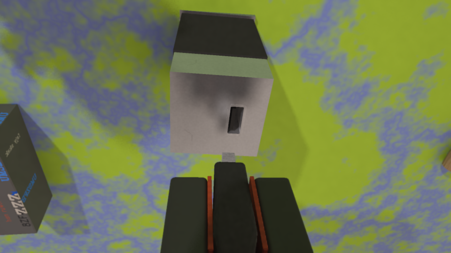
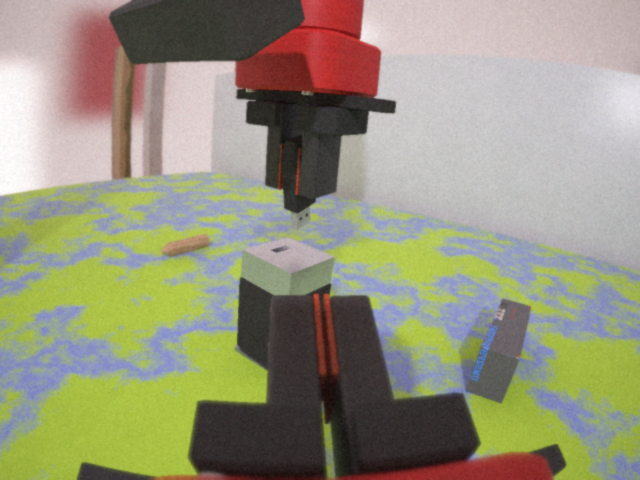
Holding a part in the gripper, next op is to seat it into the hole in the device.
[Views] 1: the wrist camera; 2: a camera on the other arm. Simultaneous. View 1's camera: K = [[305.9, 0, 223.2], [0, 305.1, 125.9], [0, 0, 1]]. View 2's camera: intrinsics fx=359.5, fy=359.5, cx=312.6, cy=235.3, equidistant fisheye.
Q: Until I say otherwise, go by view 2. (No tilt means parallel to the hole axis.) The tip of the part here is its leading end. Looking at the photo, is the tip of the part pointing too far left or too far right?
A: It's pointing too far right.
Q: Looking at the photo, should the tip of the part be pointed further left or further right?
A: It should be pointed further left.
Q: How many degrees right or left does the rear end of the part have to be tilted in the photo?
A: 8° right.
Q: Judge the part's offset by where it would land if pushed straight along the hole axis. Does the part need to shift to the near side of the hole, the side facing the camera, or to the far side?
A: near
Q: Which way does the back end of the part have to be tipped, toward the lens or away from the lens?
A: Away from the lens
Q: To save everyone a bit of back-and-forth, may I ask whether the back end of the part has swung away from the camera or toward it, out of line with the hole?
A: Toward
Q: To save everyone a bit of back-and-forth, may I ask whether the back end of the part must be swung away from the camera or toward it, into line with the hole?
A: Away
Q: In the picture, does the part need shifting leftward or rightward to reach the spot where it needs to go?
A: It needs shifting leftward.
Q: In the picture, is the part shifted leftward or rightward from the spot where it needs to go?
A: It's shifted rightward.
